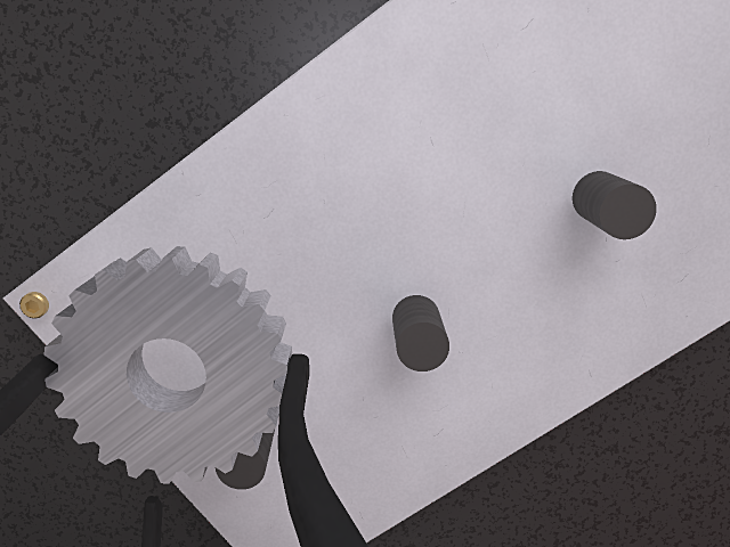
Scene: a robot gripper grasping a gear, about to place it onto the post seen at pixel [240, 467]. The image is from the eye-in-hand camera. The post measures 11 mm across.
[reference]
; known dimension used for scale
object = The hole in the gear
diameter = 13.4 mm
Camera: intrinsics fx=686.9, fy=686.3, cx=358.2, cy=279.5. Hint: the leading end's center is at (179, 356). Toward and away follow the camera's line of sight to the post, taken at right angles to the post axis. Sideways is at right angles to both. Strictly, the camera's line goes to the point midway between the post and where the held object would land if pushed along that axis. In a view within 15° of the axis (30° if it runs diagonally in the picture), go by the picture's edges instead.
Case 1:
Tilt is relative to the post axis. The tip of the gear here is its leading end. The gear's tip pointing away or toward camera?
away
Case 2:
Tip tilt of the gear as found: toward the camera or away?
As found, the tip is tilted 2° away from the camera.
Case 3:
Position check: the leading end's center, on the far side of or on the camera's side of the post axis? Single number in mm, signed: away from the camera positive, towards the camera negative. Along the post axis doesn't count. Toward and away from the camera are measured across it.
-28.2
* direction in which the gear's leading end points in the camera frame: [0.00, -0.26, 0.97]
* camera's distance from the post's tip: 15.8 cm
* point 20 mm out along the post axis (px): (223, 525)
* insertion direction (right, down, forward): [0.00, -0.29, 0.96]
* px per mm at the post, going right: 4.6
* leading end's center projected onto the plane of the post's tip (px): (200, 323)
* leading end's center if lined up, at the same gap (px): (226, 516)
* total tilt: 2°
